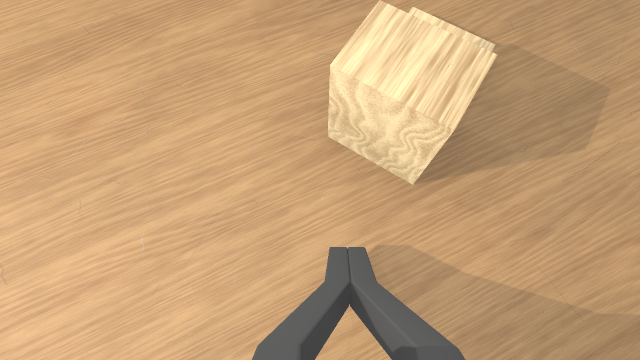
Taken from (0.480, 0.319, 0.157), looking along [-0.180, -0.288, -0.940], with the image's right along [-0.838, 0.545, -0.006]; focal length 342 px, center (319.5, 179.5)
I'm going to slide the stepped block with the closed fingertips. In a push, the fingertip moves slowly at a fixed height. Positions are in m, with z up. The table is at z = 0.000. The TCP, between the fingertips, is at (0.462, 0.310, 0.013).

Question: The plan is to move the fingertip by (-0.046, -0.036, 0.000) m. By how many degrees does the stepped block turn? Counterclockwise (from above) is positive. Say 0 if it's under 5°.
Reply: 0

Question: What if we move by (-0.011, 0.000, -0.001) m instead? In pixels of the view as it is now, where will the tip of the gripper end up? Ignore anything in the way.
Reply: (367, 245)
